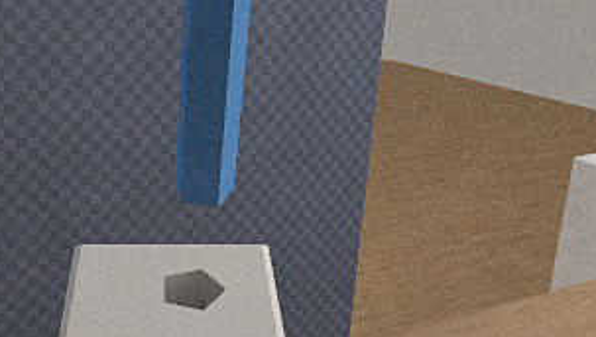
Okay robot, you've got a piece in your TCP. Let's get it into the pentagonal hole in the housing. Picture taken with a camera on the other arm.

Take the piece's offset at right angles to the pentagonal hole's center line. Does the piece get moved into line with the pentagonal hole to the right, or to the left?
left

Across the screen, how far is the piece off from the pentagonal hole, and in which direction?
1.6 mm to the right

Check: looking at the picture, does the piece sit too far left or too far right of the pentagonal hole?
Too far right

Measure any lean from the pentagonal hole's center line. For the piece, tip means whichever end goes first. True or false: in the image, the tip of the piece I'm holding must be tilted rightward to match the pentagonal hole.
True

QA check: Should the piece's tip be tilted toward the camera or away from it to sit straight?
The tip should be tilted 4° toward the camera.

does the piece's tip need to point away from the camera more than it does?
no

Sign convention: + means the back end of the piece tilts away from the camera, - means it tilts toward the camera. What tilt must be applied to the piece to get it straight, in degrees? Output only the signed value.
+4

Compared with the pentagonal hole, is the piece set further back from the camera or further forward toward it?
Further back

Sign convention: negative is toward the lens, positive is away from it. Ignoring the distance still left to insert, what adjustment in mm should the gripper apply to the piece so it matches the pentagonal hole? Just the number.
-0.9

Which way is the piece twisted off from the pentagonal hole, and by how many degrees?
Counterclockwise, 7°

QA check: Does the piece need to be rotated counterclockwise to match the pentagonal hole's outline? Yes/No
No

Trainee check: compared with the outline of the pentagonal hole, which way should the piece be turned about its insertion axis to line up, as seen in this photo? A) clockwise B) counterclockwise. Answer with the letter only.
A
